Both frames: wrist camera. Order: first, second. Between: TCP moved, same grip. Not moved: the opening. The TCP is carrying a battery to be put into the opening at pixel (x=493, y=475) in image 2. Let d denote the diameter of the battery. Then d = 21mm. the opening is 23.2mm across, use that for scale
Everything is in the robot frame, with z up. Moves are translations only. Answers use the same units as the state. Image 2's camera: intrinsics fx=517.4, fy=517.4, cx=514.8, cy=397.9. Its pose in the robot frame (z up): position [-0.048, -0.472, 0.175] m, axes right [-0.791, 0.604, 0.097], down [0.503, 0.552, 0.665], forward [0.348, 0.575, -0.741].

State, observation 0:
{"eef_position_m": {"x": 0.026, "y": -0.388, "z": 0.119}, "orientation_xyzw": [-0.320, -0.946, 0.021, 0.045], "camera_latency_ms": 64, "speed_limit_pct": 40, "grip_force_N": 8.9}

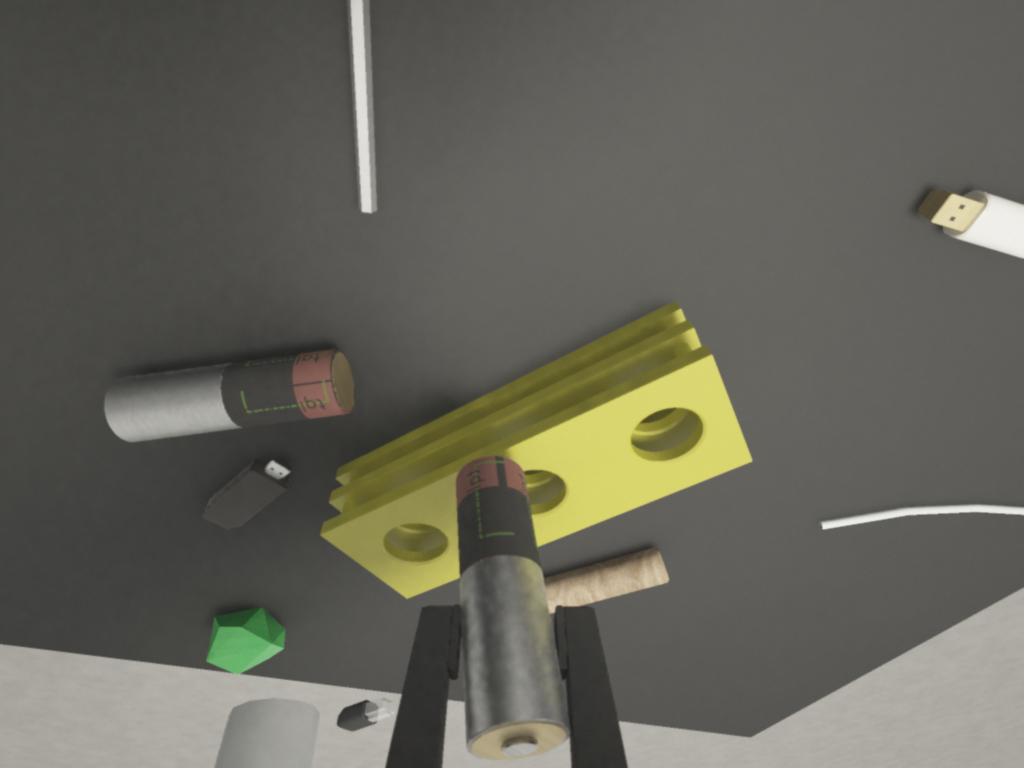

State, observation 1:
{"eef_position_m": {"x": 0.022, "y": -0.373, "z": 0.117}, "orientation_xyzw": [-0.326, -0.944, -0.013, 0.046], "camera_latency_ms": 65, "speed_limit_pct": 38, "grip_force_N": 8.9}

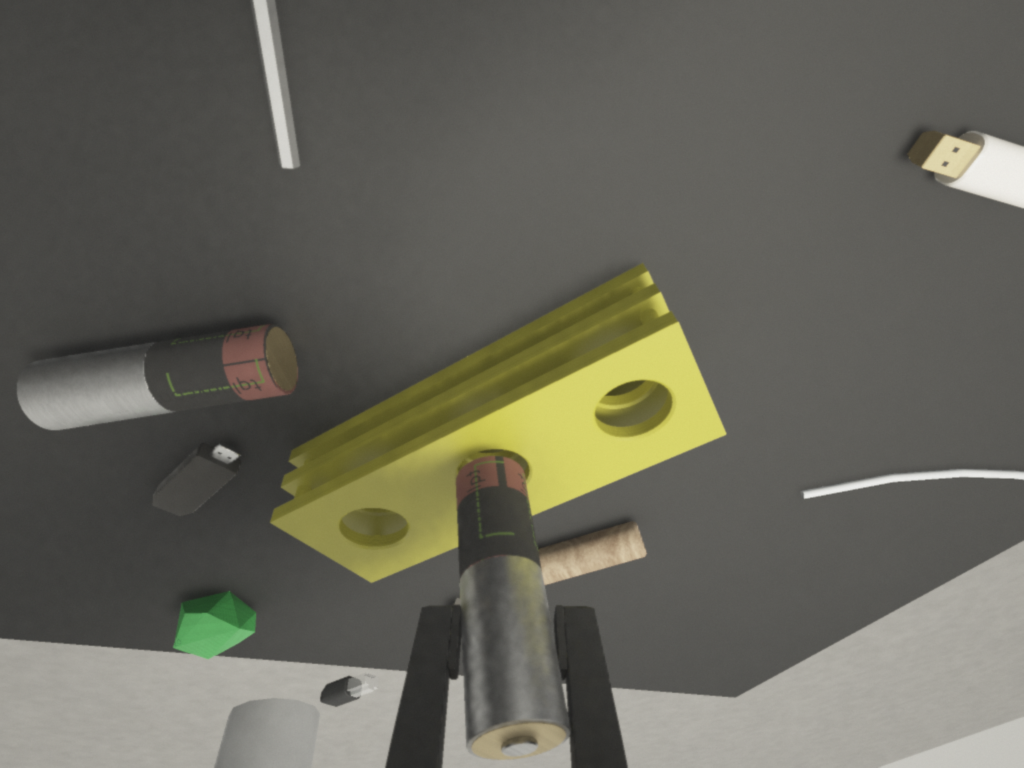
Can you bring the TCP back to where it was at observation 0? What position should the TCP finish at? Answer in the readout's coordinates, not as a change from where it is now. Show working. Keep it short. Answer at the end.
Now at {"x": 0.022, "y": -0.373, "z": 0.117}
Move by {"x": 0.004, "y": -0.015, "z": 0.002}
x: 0.022 + 0.004 = 0.026
y: -0.373 - 0.015 = -0.388
z: 0.117 + 0.002 = 0.119
Final answer: {"x": 0.026, "y": -0.388, "z": 0.119}

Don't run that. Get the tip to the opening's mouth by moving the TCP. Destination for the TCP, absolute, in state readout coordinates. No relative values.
{"x": 0.024, "y": -0.368, "z": 0.112}

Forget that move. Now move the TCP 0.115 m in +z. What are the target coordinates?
{"x": 0.022, "y": -0.373, "z": 0.232}

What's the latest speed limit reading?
38%
